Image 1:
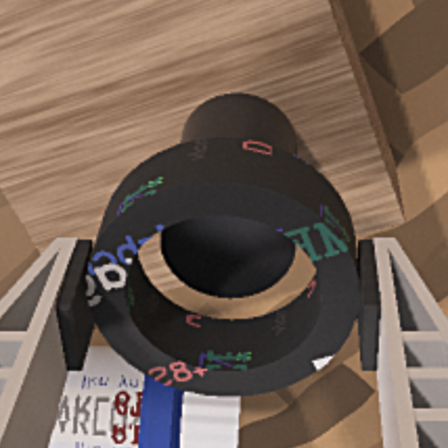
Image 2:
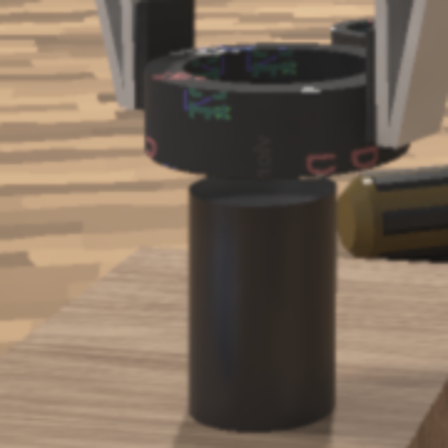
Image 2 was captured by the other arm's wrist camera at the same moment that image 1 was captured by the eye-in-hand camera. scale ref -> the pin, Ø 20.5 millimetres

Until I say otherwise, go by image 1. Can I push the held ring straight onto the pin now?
No. Shift the held ring 2.9 mm to the far side. Then slide it straight on.

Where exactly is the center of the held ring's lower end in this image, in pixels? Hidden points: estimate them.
(228, 248)

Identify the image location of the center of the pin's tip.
(228, 244)

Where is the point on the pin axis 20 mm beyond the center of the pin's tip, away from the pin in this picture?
(218, 329)

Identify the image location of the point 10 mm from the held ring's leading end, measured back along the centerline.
(224, 290)

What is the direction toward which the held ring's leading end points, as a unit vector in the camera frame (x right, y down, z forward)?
[0.00, -0.57, 0.82]

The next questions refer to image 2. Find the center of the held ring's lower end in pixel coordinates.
(278, 148)

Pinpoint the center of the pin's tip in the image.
(263, 187)

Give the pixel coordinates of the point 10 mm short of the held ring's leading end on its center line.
(279, 77)

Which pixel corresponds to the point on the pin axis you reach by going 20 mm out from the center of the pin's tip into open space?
(264, 44)

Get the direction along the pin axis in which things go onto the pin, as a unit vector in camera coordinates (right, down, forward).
[-0.02, 1.00, 0.08]

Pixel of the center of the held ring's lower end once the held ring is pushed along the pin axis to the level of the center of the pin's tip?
(278, 183)

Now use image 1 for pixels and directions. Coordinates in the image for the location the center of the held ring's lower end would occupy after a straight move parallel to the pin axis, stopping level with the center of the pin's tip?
(231, 229)
